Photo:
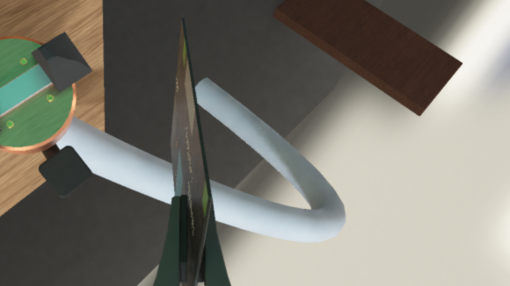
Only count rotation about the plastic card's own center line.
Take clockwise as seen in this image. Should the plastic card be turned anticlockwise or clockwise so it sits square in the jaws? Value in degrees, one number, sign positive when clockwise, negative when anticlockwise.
-6
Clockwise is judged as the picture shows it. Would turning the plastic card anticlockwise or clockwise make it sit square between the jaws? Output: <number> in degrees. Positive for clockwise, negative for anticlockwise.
-6
